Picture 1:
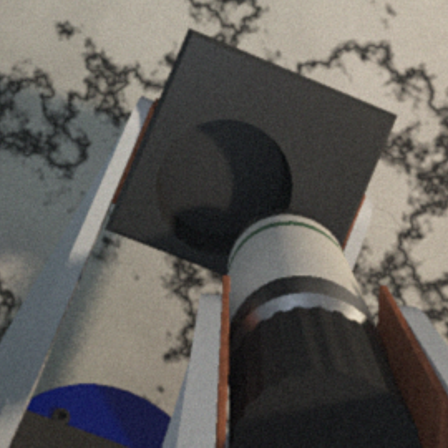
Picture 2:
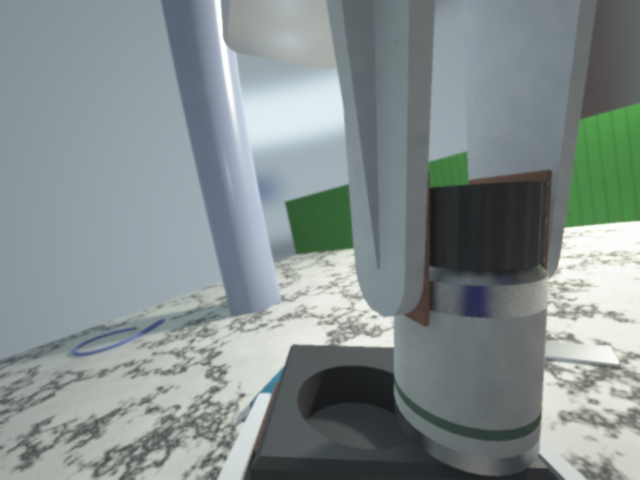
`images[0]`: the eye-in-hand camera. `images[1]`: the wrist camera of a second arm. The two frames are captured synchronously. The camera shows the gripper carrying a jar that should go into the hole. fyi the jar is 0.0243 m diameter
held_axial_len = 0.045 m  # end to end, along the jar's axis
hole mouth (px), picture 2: (361, 397)
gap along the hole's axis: 1.2 mm
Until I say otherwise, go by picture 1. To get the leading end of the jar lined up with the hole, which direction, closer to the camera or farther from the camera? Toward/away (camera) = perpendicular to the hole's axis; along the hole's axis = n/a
closer
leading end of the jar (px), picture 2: (459, 424)
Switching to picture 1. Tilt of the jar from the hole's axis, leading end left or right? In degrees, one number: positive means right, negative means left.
6
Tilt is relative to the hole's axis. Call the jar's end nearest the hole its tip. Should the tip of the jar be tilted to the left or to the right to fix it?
The tip should be tilted to the left.
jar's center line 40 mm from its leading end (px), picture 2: (462, 218)
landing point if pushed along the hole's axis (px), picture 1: (283, 256)
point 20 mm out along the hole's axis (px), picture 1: (232, 225)
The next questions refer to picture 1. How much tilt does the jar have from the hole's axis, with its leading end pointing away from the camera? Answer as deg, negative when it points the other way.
-1
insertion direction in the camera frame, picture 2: [-0.02, 1.00, 0.05]
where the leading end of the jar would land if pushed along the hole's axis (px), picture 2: (459, 430)
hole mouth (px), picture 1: (224, 187)
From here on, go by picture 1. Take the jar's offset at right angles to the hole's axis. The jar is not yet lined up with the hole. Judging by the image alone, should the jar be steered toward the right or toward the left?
Toward the left
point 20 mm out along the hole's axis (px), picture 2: (363, 311)
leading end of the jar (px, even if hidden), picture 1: (284, 259)
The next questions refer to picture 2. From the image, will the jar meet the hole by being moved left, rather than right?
Yes
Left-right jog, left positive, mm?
19.8 mm
